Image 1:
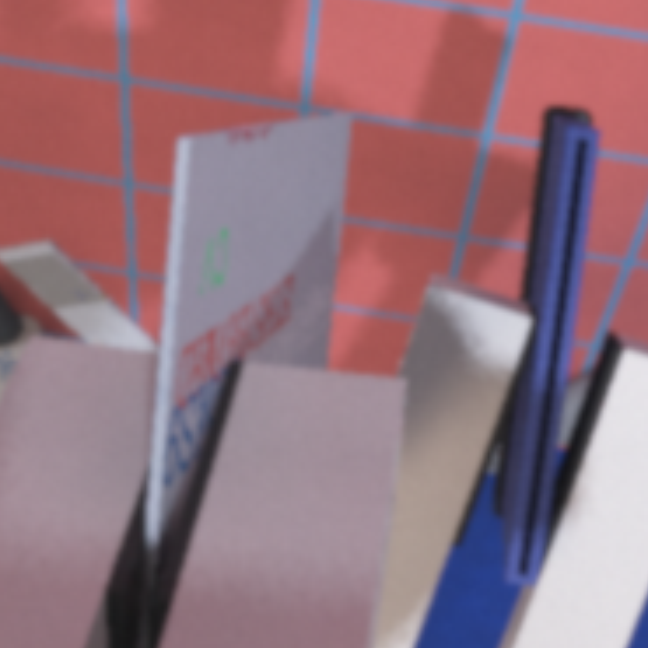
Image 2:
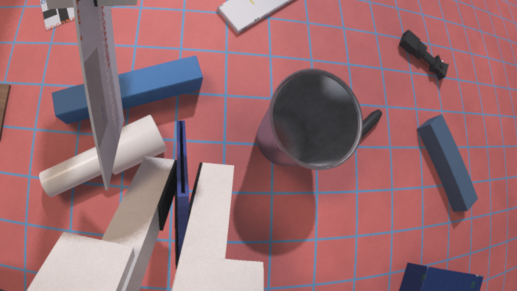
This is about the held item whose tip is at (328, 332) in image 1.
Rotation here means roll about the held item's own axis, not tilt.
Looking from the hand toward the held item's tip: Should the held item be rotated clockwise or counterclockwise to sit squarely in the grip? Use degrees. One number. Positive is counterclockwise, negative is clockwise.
0
